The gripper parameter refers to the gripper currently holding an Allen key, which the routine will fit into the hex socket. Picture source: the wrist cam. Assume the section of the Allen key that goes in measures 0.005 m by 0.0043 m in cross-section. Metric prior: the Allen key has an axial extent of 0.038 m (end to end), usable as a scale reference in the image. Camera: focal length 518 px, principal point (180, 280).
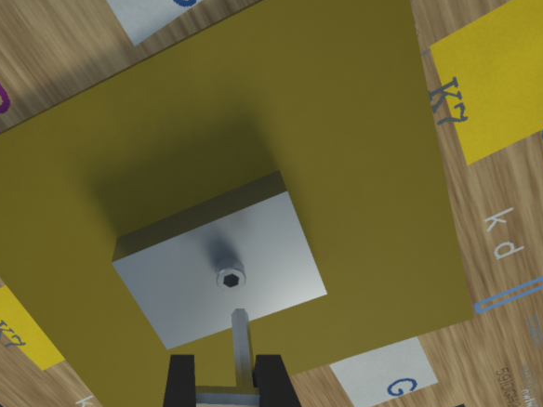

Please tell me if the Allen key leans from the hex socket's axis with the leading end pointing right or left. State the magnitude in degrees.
Right, 1°
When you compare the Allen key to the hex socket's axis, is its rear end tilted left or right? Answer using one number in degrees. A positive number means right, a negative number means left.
-1
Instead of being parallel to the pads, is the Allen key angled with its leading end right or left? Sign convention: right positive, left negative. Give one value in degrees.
3
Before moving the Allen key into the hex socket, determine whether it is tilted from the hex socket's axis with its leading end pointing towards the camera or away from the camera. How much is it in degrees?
Away, 5°
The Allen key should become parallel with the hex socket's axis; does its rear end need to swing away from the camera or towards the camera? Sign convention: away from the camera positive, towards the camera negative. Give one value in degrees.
5
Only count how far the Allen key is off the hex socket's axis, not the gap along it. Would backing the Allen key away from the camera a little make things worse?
Yes
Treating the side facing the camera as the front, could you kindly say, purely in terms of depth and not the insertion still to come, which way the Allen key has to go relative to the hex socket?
Toward the front
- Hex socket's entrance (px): (231, 280)
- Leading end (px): (239, 314)
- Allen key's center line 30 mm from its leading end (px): (246, 382)
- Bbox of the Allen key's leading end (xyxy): [231, 307, 247, 320]
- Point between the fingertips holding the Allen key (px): (224, 369)
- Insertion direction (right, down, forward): [0.01, -0.56, 0.83]
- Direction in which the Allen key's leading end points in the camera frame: [0.05, -0.50, 0.87]
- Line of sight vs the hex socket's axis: 34°
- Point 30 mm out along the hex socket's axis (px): (239, 348)
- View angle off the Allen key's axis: 34°
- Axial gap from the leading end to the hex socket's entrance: 7.9 mm
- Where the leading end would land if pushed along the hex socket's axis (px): (237, 298)
